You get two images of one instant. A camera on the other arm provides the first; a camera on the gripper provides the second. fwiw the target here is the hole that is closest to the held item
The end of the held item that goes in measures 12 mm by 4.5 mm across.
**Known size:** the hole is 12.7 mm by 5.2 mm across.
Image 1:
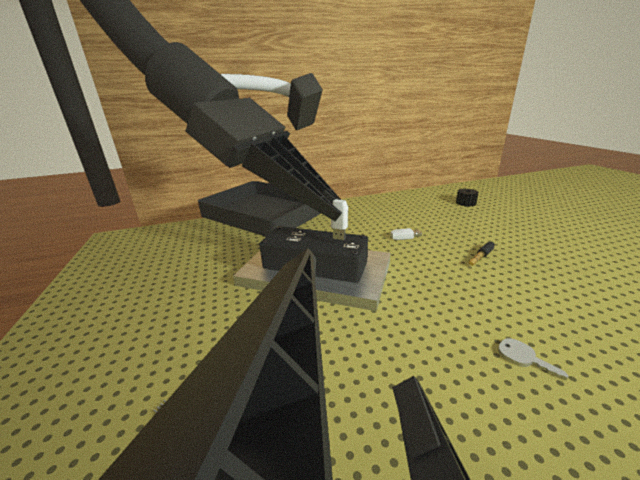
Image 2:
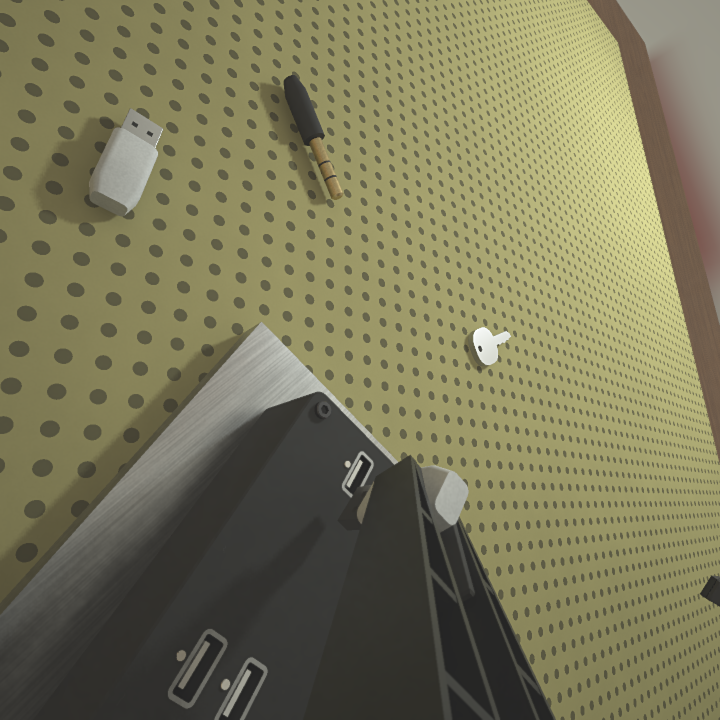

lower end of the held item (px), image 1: (339, 238)
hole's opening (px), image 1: (351, 246)
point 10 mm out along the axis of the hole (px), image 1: (351, 237)
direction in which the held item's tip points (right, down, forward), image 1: [0.01, 0.92, 0.38]
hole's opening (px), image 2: (358, 474)
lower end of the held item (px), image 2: (352, 508)
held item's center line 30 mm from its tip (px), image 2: (424, 500)
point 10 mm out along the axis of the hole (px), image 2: (379, 472)
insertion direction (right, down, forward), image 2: [-0.64, 0.24, 0.73]
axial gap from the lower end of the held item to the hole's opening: 6.5 mm
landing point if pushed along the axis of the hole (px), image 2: (338, 508)
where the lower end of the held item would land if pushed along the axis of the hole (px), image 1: (339, 244)

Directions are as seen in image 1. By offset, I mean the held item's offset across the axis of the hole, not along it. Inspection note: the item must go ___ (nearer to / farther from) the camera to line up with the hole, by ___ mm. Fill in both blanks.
Nearer to, 3.7 mm

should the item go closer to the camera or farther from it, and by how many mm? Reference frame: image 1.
closer to the camera, 3.7 mm

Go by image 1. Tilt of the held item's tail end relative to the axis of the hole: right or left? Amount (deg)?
right, 1.3 degrees

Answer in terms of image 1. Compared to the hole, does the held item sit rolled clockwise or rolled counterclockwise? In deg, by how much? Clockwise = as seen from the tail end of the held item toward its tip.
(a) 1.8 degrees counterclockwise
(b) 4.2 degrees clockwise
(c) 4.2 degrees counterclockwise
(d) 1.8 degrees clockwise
b

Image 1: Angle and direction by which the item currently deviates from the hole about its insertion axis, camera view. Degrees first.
4.2° clockwise

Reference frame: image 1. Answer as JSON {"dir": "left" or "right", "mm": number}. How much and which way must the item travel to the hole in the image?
{"dir": "right", "mm": 12.0}

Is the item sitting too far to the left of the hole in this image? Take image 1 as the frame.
Yes
